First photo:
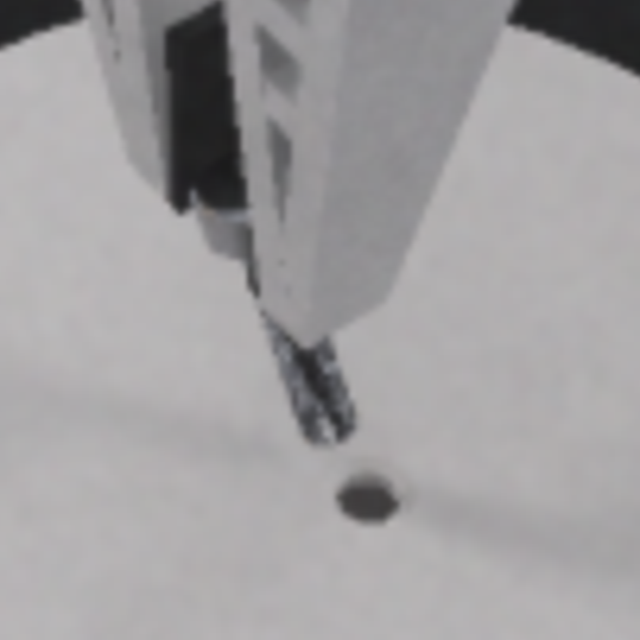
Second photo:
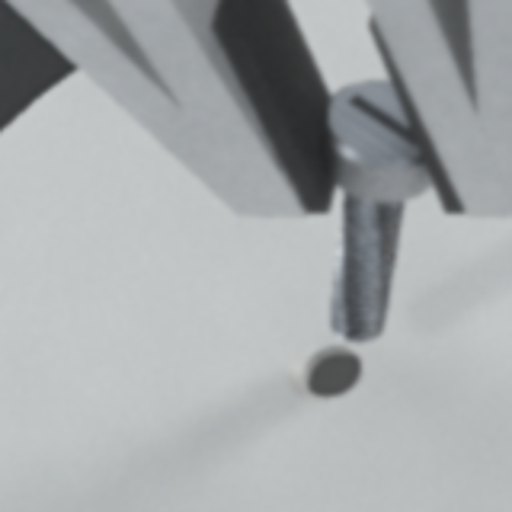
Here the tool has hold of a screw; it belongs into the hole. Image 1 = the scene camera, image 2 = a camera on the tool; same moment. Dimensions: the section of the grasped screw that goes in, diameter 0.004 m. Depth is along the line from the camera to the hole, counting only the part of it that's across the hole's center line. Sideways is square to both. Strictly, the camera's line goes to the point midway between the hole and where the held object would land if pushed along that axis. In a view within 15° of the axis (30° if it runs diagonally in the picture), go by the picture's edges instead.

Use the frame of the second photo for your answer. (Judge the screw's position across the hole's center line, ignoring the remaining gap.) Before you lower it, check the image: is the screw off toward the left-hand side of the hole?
No
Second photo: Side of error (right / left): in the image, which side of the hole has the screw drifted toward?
Right
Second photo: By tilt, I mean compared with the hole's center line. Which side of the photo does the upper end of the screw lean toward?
The right.
